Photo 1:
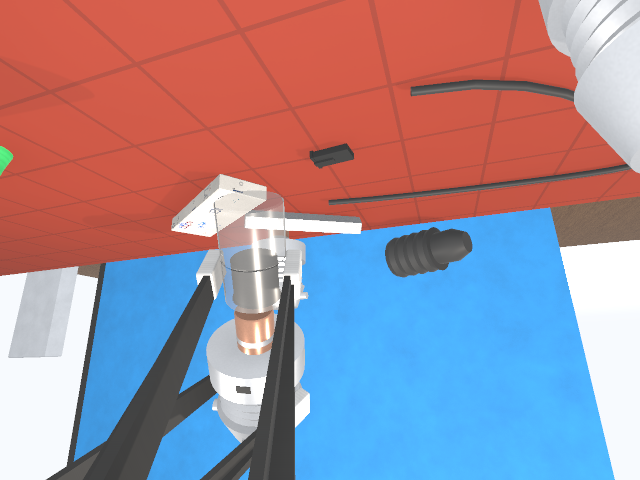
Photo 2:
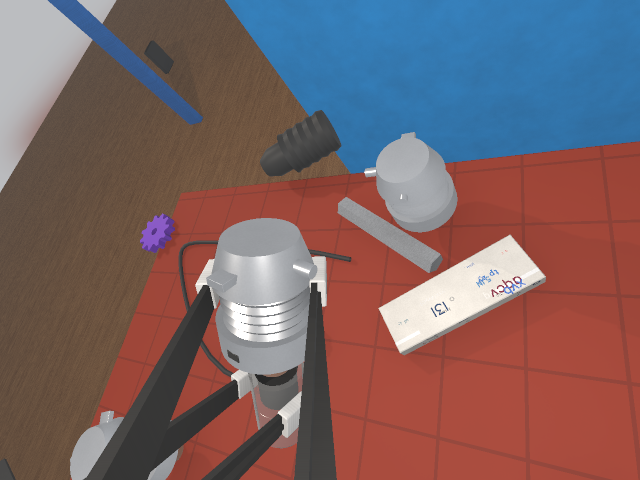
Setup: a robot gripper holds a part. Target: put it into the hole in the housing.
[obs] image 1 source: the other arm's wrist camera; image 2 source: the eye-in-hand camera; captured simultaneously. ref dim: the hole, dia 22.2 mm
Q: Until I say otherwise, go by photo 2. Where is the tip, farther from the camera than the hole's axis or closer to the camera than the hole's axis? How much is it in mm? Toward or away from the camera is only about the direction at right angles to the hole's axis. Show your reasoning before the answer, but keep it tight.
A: Photo 2: tip at (274, 363), hole at (276, 367)
Photo 1: tip at (253, 309), hole at (257, 295)
Let g be the gap along the axis, d the offset away from photo 2's camera, and s the offset to the right in photo 2
s ≈ -0.7 mm
In photo 2 it looks 2.5 mm out along the axis: 0.67 g + 0.74 d = 2.5
In photo 1 it looks 6.7 mm out along the axis: 0.84 g - 0.24 d - 0.48 s = 6.7
Solving: g = 6.8 mm, d = -2.8 mm
Final answer: Closer, 2.8 mm
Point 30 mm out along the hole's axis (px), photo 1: (261, 343)
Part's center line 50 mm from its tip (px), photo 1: (259, 384)
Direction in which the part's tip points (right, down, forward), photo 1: [0.01, -0.92, -0.40]
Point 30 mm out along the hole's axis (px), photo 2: (270, 326)
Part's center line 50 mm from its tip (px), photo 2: (265, 287)
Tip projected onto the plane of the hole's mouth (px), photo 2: (275, 371)
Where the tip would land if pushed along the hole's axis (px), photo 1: (252, 297)
